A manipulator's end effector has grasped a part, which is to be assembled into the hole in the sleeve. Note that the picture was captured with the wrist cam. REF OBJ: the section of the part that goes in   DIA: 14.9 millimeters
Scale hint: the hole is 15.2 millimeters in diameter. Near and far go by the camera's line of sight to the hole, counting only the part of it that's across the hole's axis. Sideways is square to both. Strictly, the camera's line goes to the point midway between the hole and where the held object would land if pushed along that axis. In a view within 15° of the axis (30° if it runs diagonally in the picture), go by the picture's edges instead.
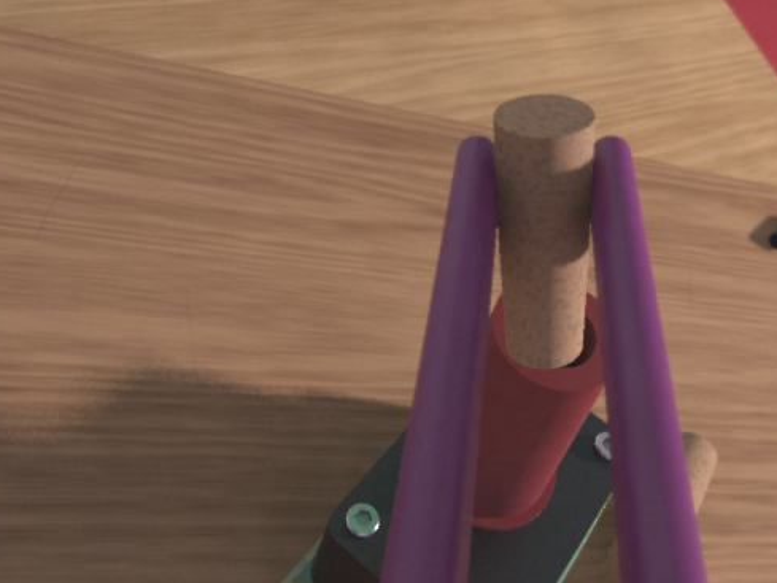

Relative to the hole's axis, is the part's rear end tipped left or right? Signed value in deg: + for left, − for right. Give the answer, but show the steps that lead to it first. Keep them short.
Tip at [544, 343]
30 mm back along its center line: [544, 185]
If it were straight, that would be at [604, 225]
The difference has a component of 73.1 px left
At about 6.48 px/mm, that's 73.1 / 6.48 = 11.3 mm
Its rear end leans asin(11.3 / 30) = 22° that way, so its tip points right
=> 22

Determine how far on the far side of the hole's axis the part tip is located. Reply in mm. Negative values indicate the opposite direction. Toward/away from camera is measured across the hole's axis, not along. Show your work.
Tip at [544, 343], hole at [557, 331]
Gap along the axis ≈ 8.0 mm
Pushed straight in, it lands at [529, 371]
Its miss has a component of 48.3 px closer to the camera
Scale that way ≈ 4.53 px/mm
Offset = 48.3 / 4.53 = 10.7 mm
=> -10.7

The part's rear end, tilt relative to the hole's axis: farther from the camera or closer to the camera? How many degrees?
farther, 9°

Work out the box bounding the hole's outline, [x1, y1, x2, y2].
[517, 296, 596, 367]

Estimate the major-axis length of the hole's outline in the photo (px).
85 px

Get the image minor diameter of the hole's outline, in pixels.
65 px

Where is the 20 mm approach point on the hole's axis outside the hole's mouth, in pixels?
[593, 260]

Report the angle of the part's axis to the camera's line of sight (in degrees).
52°
